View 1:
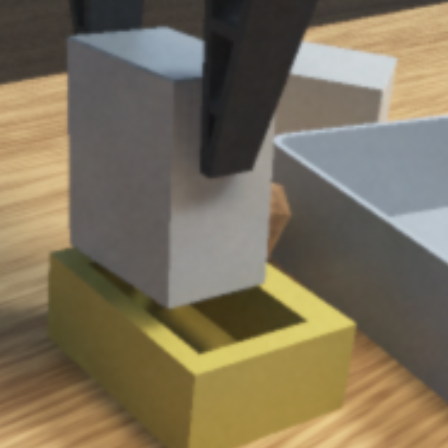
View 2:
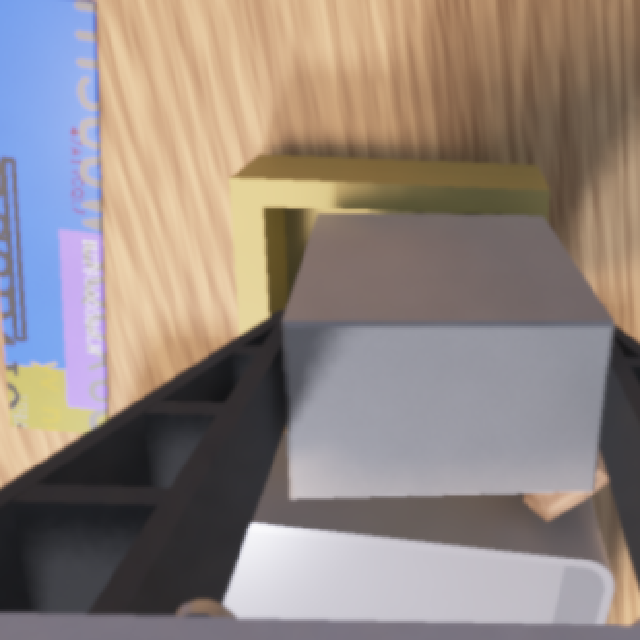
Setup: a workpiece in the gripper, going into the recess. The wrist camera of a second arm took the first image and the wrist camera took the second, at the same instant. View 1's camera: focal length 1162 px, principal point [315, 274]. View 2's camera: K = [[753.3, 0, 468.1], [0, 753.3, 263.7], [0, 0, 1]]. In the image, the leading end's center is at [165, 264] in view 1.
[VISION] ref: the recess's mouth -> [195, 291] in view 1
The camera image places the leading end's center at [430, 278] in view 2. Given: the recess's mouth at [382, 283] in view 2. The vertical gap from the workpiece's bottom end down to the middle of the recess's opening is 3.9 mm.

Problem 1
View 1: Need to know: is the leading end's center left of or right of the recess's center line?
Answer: Left
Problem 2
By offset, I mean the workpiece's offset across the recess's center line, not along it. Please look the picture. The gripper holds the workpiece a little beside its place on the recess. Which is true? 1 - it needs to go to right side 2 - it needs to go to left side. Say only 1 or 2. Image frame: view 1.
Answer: 1
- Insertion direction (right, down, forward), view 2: [-0.02, -0.33, 0.94]
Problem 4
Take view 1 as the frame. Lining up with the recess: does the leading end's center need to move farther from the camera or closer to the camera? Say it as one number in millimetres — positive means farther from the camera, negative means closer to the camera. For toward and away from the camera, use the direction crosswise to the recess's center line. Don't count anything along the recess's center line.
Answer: -8.0
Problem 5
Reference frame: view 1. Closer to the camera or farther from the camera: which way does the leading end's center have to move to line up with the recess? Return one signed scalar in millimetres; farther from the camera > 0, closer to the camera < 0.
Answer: -8.0
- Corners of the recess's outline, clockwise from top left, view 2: [262, 206], [502, 214], [494, 354], [270, 348]
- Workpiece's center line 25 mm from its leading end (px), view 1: [166, 185]
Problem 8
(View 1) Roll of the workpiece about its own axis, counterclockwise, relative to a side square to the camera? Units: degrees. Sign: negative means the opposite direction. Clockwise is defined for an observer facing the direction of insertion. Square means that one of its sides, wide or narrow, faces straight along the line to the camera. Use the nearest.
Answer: 34
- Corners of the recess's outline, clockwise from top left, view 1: [87, 263], [193, 239], [308, 321], [199, 354]
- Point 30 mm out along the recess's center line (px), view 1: [204, 198]
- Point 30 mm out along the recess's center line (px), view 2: [370, 332]
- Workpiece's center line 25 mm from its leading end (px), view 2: [436, 319]
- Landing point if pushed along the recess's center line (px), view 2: [430, 273]
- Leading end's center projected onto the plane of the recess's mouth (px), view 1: [164, 276]
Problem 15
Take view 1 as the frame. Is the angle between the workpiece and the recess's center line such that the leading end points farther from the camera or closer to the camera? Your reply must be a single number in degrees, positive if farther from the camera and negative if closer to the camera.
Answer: -4
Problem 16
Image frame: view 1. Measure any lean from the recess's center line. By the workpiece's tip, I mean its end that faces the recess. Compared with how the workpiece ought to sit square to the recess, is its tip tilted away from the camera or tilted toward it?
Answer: Toward it
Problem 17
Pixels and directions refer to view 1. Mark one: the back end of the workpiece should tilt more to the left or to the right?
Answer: right
